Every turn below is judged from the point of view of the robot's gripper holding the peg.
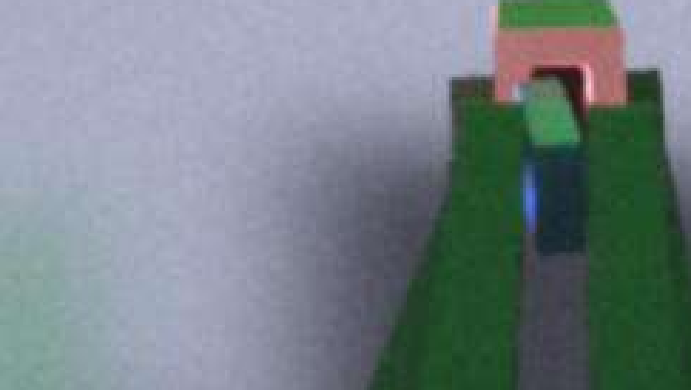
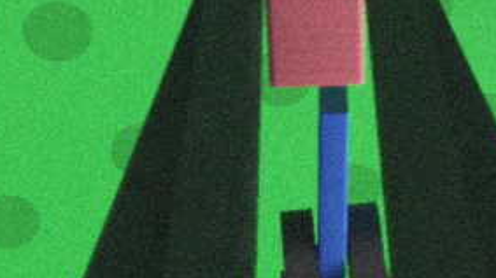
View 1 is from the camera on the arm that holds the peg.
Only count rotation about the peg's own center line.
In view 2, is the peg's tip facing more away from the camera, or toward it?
toward
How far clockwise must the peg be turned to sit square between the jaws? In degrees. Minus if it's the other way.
+4
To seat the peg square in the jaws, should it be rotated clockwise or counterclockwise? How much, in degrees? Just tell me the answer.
4° clockwise
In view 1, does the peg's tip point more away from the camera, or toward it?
away
